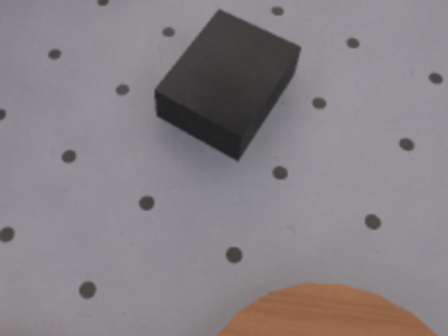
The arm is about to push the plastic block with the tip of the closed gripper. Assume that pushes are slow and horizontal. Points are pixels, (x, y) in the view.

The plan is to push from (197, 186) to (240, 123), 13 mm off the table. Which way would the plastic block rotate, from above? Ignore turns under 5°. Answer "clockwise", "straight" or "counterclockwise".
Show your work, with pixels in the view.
In the view, it goes mostly up.
The center of mass is at (228, 81).
The push's line passes right of the center of mass.
Pushing up, right of the center of mass, turns it counterclockwise.
Answer: counterclockwise
